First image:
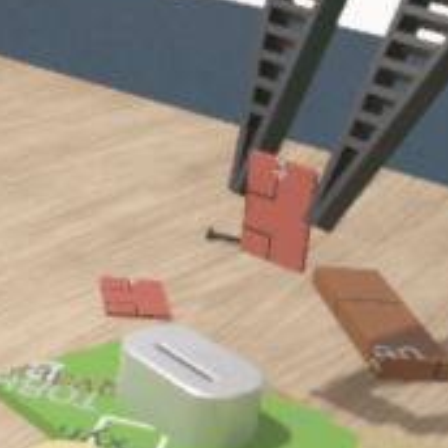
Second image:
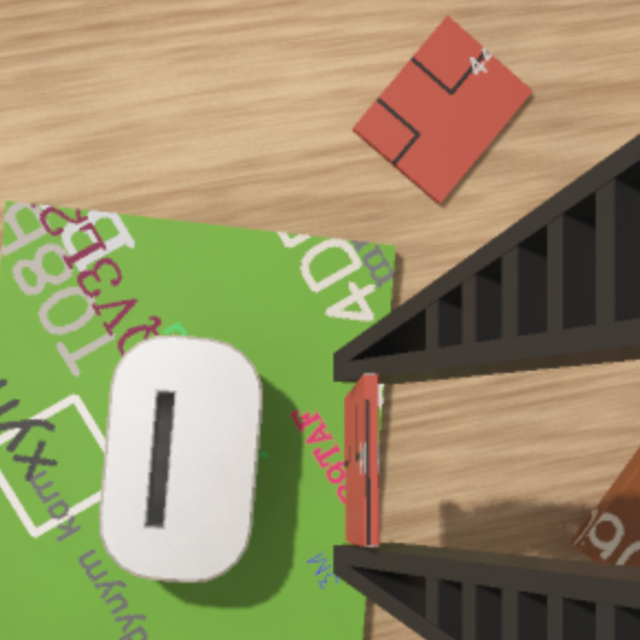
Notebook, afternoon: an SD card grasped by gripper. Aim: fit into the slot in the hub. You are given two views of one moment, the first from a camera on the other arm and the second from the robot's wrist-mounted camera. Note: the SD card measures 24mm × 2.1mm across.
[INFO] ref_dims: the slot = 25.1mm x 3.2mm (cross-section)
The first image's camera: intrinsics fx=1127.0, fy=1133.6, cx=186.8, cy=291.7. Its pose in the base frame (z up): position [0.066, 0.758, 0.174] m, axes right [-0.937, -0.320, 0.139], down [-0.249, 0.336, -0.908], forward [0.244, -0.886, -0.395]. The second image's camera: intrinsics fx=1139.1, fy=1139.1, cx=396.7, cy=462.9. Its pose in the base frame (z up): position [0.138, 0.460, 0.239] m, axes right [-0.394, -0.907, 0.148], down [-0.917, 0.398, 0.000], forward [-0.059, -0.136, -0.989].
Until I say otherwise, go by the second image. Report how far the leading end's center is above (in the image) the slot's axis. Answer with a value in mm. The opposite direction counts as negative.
-1.7

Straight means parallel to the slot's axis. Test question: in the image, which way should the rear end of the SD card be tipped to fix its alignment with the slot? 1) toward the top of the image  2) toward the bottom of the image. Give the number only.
2

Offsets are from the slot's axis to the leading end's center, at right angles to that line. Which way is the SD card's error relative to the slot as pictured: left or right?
Right

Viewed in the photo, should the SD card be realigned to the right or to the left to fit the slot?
Left

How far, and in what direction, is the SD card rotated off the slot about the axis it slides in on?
5 degrees counterclockwise

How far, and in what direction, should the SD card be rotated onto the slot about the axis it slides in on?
5 degrees clockwise
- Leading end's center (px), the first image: (271, 261)
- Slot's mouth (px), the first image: (184, 361)
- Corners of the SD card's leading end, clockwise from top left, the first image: (239, 250), (243, 249), (304, 273), (300, 274)
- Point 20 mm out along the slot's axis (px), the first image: (193, 299)
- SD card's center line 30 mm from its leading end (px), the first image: (283, 166)
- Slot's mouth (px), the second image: (160, 459)
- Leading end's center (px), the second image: (351, 469)
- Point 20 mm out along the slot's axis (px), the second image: (153, 458)
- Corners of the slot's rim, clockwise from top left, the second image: (157, 391), (174, 392), (163, 527), (145, 526)
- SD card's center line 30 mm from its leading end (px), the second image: (370, 460)
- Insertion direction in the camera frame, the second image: [-0.15, 0.00, 0.99]
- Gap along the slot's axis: 25.8 mm
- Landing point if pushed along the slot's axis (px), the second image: (336, 468)
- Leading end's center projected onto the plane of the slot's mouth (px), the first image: (257, 337)

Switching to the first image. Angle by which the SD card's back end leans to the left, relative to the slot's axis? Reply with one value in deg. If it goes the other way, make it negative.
+3

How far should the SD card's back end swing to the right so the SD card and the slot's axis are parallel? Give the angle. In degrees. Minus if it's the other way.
+3
